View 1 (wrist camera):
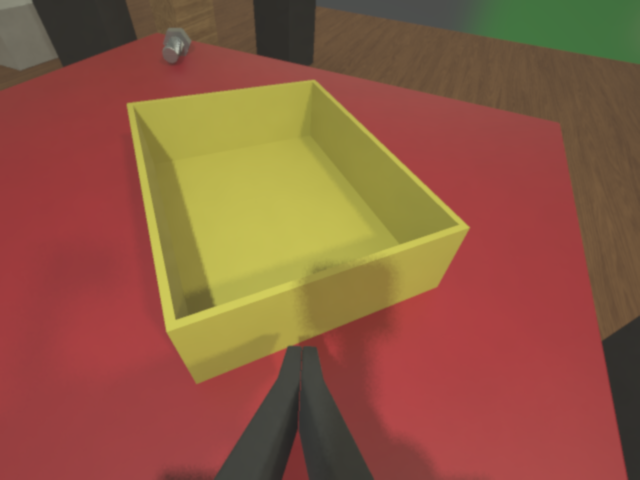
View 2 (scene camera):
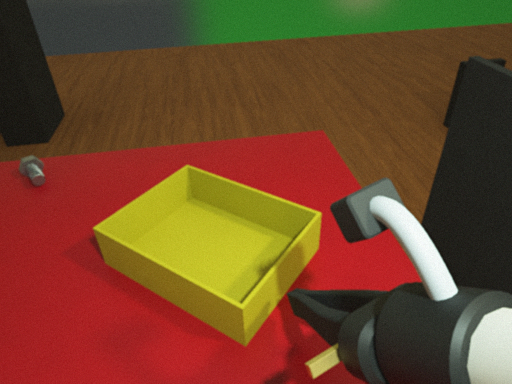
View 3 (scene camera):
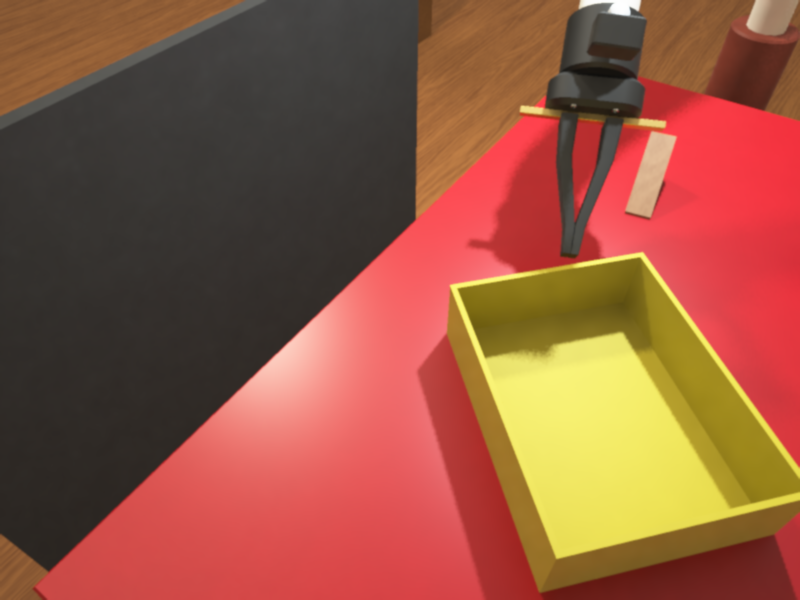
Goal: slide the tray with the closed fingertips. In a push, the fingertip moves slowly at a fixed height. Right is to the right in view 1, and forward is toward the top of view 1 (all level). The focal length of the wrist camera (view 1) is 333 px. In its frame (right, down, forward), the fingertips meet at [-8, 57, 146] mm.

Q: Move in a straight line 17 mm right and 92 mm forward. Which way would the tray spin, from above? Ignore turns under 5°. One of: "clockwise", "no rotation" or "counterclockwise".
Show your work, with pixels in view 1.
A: The push goes from [301, 370] to [333, 224].
In view 1, it goes mostly up.
The center of mass is at [272, 199]. Projected to the push's height, it's at [271, 179].
The push's line passes right of the center of mass.
Pushing up, right of the center of mass, turns it counterclockwise.
Answer: counterclockwise

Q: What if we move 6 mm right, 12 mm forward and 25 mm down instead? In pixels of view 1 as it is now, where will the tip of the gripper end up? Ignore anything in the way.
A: [312, 366]

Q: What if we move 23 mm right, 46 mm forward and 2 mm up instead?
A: [347, 283]

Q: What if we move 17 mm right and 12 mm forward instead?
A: [339, 344]
